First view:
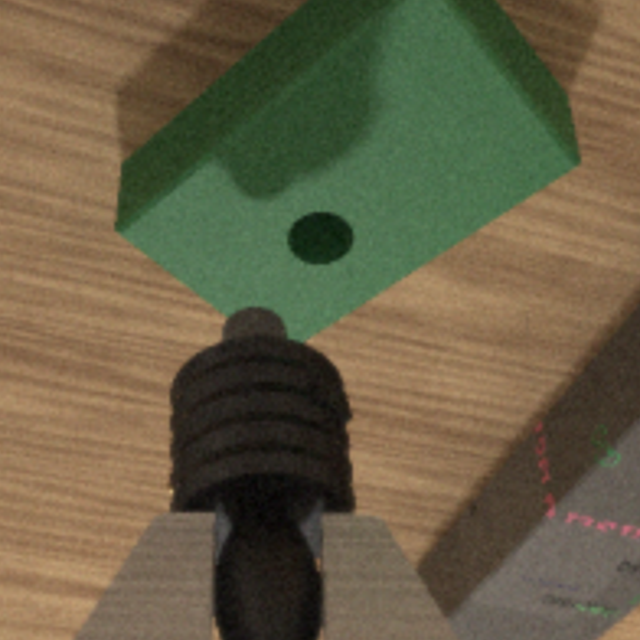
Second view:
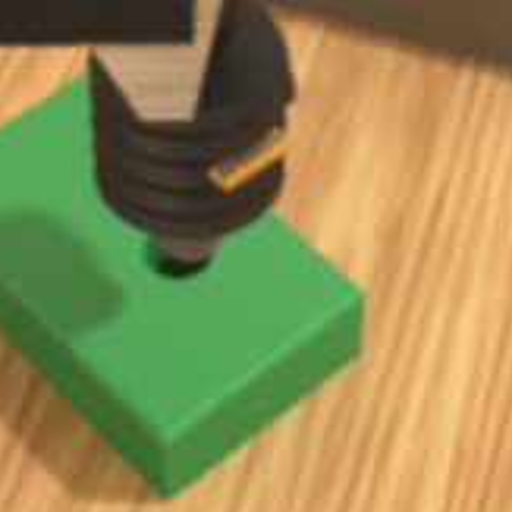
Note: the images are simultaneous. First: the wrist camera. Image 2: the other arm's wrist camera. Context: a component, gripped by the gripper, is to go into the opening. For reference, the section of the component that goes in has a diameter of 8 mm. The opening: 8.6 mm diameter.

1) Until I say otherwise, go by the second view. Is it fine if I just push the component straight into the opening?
Not yet. Swing the component's tail end 3 deg toward the viewer, pivoting on its leading end. Move the component 1.5 mm to the left and 8.5 mm away from the viewer. Then push it straight in.
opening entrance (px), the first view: (320,239)
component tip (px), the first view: (254,329)
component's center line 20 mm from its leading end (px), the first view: (260,457)
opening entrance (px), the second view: (178,250)
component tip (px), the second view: (190,234)
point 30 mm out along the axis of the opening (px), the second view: (173,83)
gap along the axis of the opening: 14.0 mm
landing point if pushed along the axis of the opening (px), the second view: (191,308)
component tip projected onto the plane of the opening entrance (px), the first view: (255,250)
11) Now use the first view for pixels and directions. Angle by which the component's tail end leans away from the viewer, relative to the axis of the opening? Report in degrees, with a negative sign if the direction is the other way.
0
